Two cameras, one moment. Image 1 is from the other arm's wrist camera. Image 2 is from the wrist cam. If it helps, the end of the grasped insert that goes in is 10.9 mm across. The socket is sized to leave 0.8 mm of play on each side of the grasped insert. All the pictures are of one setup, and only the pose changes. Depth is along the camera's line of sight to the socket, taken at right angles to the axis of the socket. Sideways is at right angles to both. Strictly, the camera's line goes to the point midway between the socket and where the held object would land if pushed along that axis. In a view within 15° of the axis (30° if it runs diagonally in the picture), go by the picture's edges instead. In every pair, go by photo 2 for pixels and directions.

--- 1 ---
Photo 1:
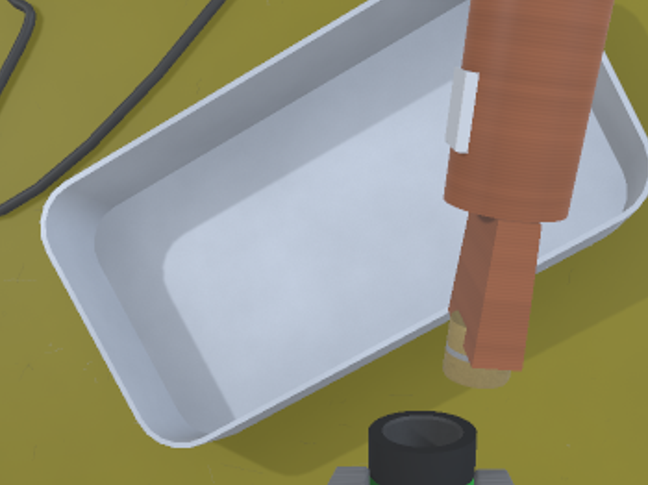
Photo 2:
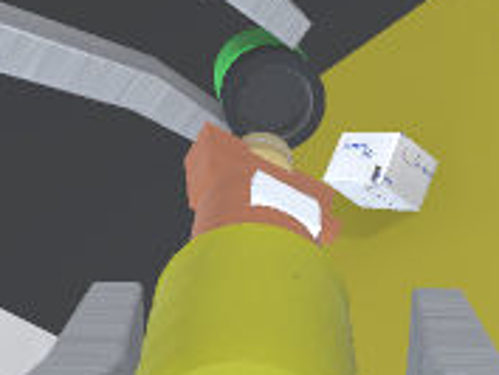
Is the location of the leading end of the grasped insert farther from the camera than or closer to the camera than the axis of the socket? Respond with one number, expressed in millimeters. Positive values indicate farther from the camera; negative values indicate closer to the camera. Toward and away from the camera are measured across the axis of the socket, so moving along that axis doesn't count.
+5.9

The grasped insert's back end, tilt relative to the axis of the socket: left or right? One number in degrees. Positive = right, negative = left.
-8

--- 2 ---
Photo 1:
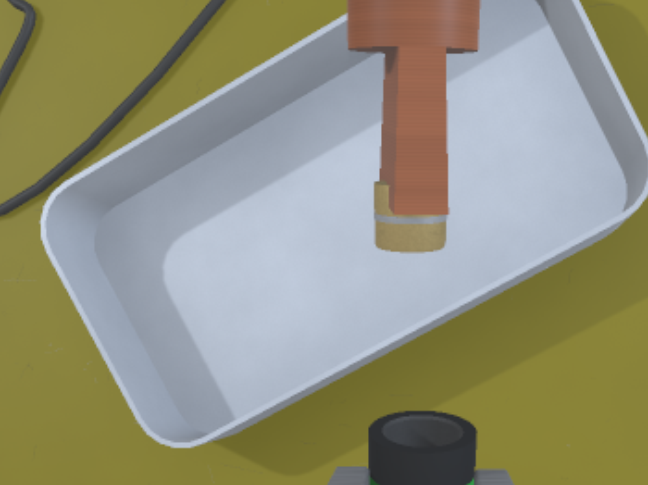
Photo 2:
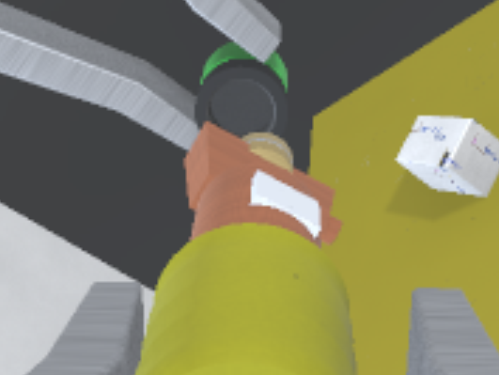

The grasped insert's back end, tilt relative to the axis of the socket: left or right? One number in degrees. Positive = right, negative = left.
0

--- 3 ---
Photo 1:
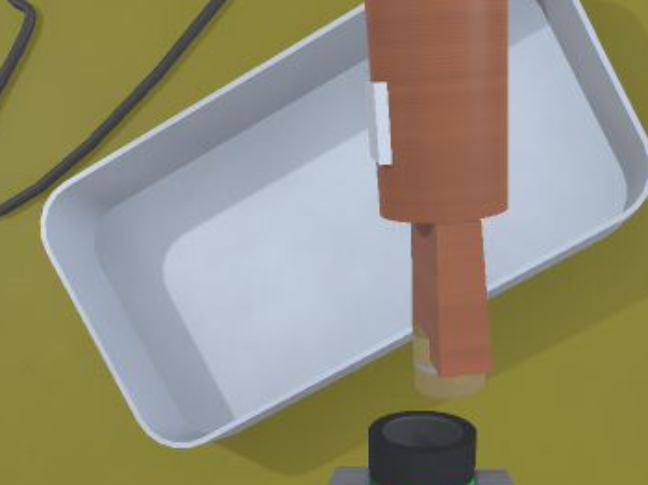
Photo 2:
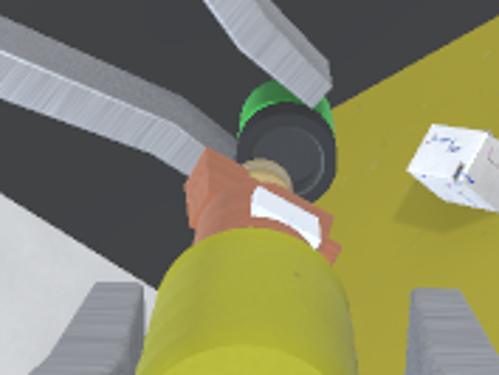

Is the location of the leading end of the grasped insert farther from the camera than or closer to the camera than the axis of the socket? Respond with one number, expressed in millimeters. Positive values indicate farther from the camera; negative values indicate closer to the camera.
+1.9

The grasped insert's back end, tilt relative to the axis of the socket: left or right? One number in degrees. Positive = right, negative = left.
0

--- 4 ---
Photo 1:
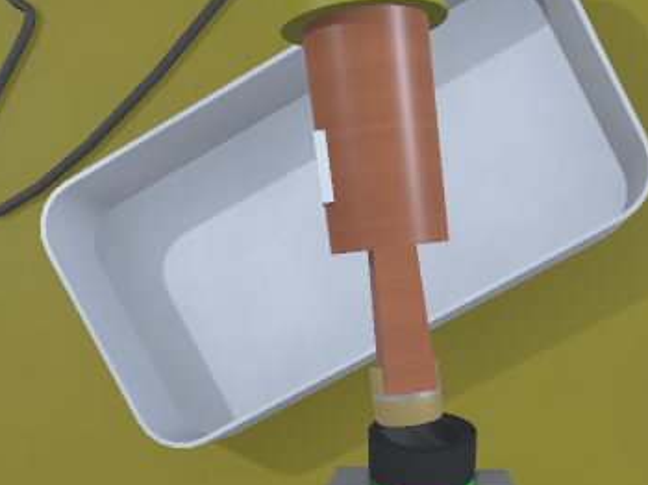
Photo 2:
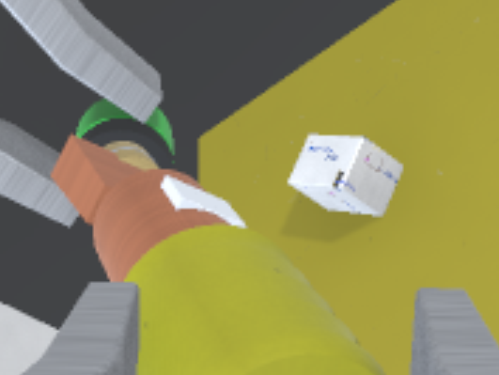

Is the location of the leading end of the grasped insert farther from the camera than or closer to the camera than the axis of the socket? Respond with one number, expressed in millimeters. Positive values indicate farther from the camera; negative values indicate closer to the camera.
-2.6

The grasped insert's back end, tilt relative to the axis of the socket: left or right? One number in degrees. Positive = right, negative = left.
+12
